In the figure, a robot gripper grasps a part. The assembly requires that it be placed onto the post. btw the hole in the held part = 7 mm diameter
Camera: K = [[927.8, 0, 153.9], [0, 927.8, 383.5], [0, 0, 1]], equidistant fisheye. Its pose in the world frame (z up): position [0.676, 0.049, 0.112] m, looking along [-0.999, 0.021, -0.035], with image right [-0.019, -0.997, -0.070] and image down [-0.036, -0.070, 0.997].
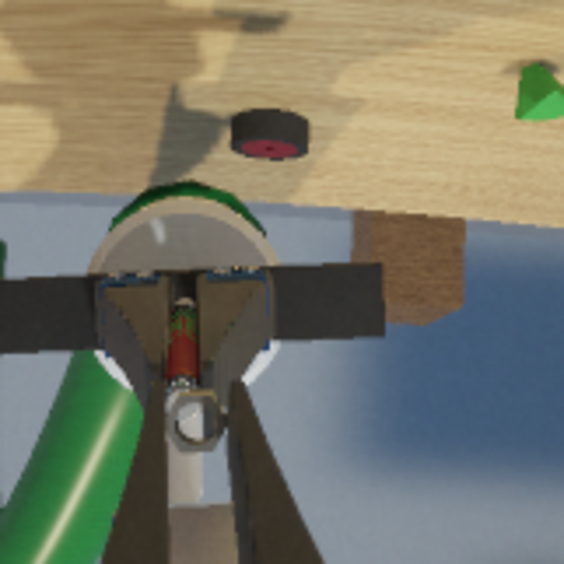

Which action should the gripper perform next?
Tilt the part's tail end 5 deg right and 5 deg toward the bottom of the picture, pivoting on its leading end. Shift the part 2.7 mm left and 1.3 mm toward the top of the picture. Then push it straight on.

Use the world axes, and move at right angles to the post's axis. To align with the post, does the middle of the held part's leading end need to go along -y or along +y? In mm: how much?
+y, 2.8 mm

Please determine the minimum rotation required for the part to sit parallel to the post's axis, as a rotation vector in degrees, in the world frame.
[1, -5, -5]

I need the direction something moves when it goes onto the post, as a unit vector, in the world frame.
[-0.97, 0.00, -0.26]

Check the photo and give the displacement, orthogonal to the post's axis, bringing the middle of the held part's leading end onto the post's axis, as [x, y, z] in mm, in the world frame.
[0.3, 2.8, -1.1]
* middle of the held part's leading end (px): (197, 418)
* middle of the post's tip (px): (182, 405)
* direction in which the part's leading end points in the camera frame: [0.13, -0.14, 0.98]

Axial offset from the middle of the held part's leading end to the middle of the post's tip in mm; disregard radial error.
Hard to tell from nearly end-on: about 0 to 14 mm. A side view would help.
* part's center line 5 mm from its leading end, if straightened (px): (198, 426)
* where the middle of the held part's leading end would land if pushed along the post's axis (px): (197, 413)
